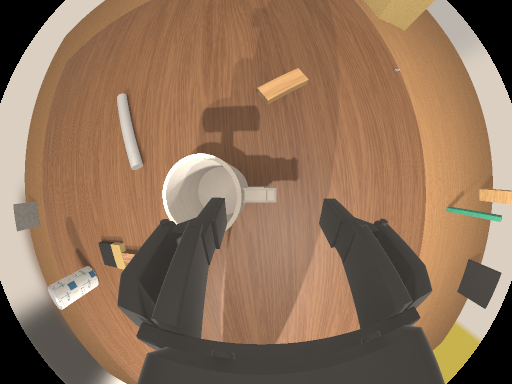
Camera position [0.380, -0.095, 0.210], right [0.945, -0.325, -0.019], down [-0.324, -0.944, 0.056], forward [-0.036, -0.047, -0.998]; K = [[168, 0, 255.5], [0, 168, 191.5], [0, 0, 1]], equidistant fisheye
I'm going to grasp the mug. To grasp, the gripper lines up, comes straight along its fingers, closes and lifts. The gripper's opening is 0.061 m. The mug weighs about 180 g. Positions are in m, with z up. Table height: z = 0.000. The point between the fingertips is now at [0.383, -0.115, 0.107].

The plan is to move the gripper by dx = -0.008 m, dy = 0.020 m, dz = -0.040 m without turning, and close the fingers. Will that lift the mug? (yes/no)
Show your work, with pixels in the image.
Open fingertips: [219, 184] and [290, 184]
Their height above the table: 0.067 m
Way in: clear.
The fingers overlap it by 0.021 m from their tips.
Width at the pads: 0.036 m
Once gripped, the pads press on it about 10° from head-on.
Weight: about 180 g
Center of mass: [220, 193]
The pads can hold that.
Answer: yes

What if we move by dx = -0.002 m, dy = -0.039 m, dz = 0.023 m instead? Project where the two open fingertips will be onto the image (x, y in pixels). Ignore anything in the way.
[241, 283] and [344, 277]

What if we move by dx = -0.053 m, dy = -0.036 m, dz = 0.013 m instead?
[172, 284] and [261, 293]

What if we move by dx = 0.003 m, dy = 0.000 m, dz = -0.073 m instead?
[241, 198] and [298, 199]

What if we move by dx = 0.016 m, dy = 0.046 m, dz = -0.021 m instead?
[231, 142] and [311, 143]
